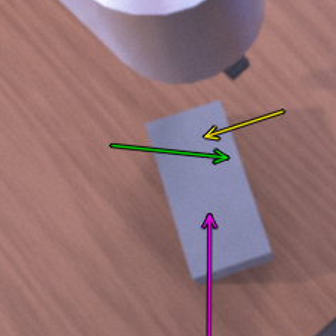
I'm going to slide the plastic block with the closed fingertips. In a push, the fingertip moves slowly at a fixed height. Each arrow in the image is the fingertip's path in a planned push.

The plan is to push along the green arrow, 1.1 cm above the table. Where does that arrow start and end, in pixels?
From (111, 145) to (226, 157)

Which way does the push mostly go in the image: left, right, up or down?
right

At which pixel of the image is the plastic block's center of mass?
(209, 192)

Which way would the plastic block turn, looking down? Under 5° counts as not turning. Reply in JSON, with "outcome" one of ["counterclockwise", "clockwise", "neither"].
{"outcome": "clockwise"}
